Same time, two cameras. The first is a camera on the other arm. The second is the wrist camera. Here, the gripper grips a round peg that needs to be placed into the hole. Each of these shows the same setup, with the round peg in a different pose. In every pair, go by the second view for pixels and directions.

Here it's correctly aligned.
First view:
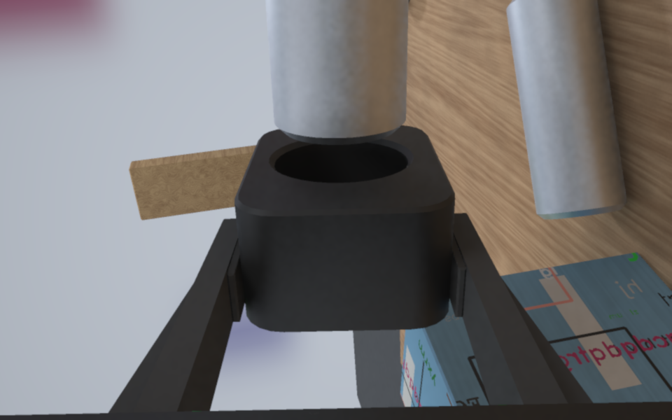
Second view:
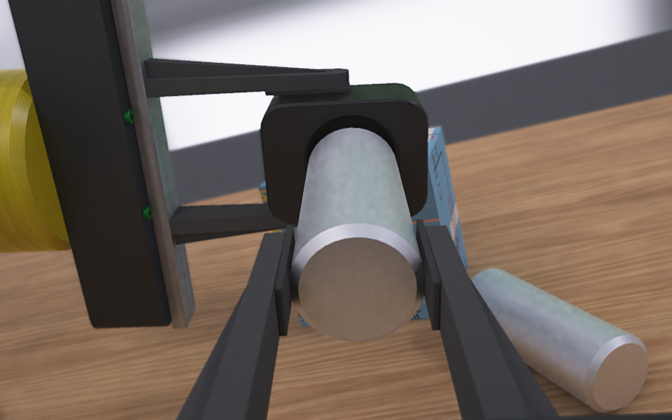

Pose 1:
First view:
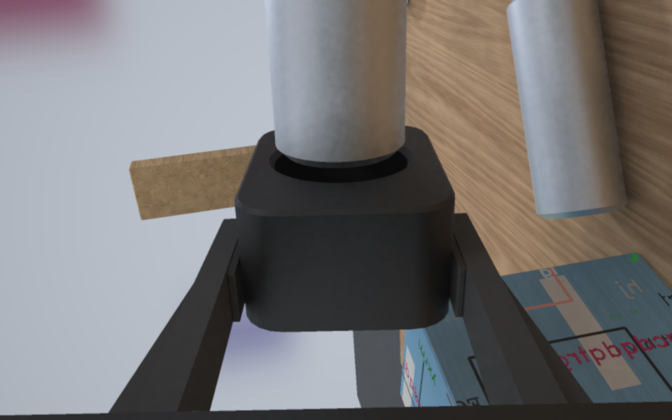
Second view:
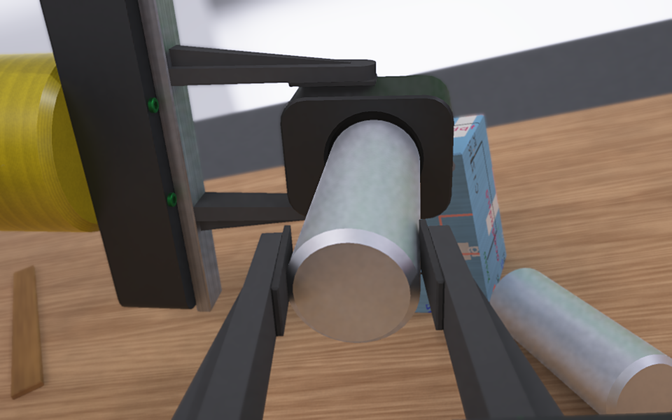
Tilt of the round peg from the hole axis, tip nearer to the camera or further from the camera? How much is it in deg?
0 deg
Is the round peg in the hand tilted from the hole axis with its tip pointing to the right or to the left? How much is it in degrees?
0 deg
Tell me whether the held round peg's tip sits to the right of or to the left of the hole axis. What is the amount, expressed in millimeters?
Right, 0.5 mm
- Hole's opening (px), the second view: x=373, y=159
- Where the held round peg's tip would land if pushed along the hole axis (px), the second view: x=375, y=159

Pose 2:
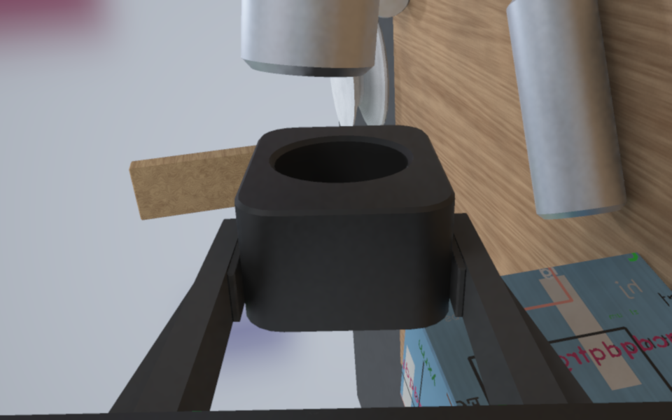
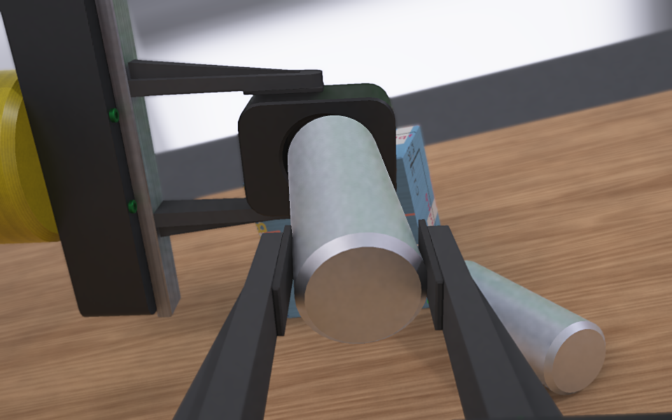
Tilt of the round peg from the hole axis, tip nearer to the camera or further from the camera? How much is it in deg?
Nearer, 4 deg
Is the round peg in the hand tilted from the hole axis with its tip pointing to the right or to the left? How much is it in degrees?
Left, 6 deg
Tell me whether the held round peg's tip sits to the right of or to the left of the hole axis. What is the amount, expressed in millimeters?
Right, 2.5 mm
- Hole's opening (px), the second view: x=324, y=158
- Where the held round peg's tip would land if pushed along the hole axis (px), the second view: x=333, y=139
